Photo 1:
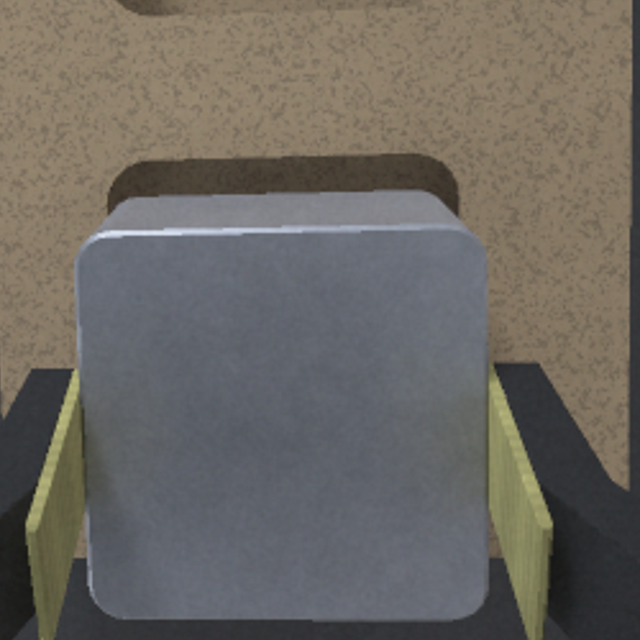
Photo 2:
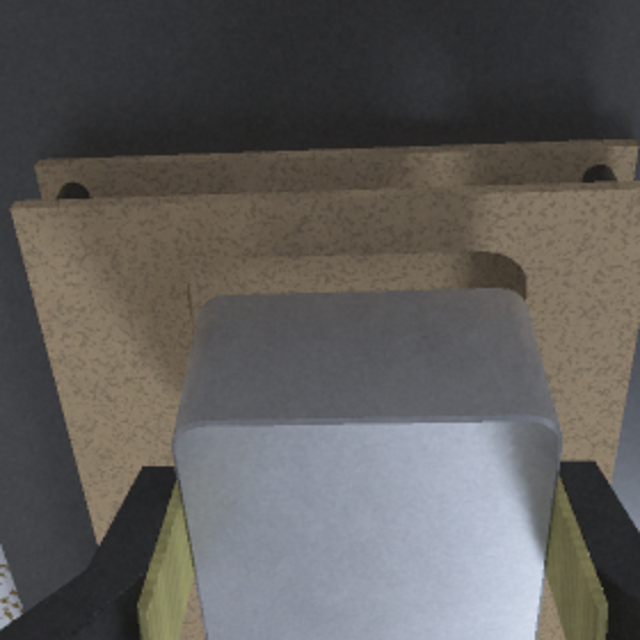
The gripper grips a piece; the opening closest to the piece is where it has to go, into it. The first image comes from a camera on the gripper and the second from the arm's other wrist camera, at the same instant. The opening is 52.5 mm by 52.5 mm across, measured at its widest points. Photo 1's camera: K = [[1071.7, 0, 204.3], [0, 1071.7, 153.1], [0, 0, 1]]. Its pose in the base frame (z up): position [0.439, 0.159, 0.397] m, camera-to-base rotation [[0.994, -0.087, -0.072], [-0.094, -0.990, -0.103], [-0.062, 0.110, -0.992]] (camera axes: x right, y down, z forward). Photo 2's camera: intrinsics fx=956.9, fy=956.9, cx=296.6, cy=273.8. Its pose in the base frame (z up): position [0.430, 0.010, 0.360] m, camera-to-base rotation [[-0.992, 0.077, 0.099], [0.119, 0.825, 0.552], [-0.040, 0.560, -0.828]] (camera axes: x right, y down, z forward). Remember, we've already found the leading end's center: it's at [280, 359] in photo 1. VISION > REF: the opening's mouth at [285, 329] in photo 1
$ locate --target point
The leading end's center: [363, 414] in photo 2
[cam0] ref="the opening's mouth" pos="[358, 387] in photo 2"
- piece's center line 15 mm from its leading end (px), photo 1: [281, 394]
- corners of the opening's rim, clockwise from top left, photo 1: [104, 161], [460, 152], [462, 495], [119, 497]
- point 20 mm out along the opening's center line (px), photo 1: [286, 370]
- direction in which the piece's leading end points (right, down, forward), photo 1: [0.06, -0.11, 0.99]
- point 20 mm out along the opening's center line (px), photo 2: [360, 476]
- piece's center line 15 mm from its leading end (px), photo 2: [365, 484]
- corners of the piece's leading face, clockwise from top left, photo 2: [198, 296], [525, 288], [505, 515], [230, 518]
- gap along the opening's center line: 9 mm
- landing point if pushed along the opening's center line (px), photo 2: [362, 378]
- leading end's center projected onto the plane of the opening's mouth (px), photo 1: [280, 342]
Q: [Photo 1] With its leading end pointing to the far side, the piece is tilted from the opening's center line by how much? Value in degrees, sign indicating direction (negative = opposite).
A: 0
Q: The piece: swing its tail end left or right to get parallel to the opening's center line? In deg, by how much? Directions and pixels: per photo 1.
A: 0°
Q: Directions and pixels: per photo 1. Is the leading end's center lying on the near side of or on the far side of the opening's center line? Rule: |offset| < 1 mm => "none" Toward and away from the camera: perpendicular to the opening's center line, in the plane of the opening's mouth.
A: far side
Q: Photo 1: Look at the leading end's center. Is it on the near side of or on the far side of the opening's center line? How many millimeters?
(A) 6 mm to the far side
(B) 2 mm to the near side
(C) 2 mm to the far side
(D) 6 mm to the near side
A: C
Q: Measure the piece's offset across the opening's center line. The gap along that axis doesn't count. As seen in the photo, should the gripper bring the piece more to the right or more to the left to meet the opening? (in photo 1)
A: It should bring it more to the right.
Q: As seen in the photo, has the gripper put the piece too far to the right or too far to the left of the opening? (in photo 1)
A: It has put it too far to the left.
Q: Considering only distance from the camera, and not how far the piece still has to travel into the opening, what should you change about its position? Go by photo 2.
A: Move it farther from the camera
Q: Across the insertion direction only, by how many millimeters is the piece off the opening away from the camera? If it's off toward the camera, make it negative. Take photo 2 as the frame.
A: -2 mm
